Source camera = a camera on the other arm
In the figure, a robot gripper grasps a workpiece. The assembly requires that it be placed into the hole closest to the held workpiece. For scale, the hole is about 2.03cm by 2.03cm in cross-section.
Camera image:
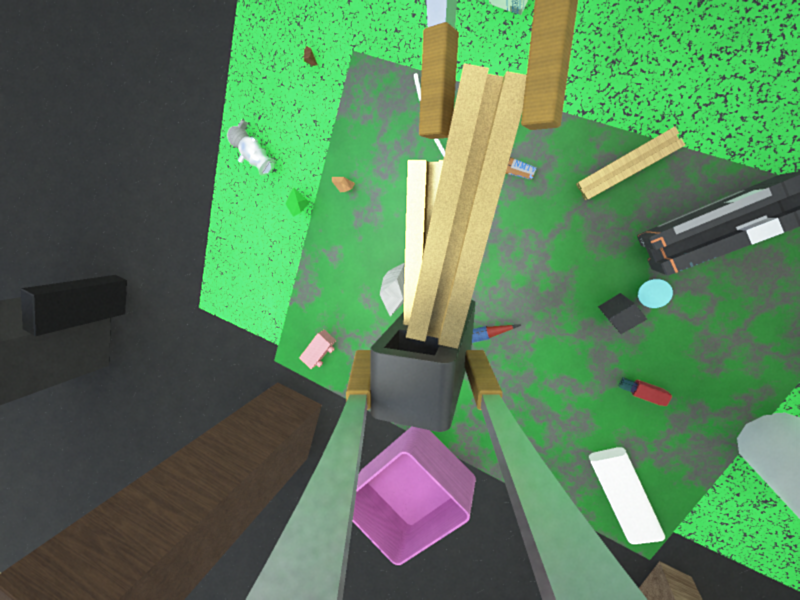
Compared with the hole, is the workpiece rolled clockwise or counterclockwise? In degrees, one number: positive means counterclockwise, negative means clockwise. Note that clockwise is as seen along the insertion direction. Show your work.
Across its leading end, its midline runs from (408, 326) to (456, 337)
Matched to the hole, that would run from (409, 325) to (456, 339)
So it's rolled about 11° counterclockwise
=> 11

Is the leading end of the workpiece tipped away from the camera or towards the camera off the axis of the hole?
away

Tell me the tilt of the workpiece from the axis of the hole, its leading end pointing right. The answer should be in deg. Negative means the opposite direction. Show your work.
Leading end at (432, 332)
50 mm back along its center line: (462, 206)
If it were straight, that would be at (439, 204)
The difference has a component of 22.8 px right
At about 2.8 px/mm, that's 22.8 / 2.8 = 8.1 mm
Its rear end leans asin(8.1 / 50) = 9° that way, so its leading end points left
=> -9

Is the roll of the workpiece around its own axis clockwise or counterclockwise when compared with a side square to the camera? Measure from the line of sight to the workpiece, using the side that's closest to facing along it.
counterclockwise

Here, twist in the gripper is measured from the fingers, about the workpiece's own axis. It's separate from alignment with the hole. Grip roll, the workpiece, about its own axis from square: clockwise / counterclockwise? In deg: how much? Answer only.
32° counterclockwise

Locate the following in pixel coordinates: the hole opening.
(415, 341)

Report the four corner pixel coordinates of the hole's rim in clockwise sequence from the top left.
(399, 329), (444, 335), (434, 355), (383, 347)

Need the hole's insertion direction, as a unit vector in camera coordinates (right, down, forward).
[-0.02, 0.96, 0.30]

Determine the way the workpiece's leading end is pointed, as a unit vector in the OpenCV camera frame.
[-0.18, 0.92, 0.34]

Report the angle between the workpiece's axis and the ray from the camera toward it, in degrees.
66

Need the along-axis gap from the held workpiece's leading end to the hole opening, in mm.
4.3

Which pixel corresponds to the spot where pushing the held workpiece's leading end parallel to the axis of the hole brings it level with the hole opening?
(431, 341)
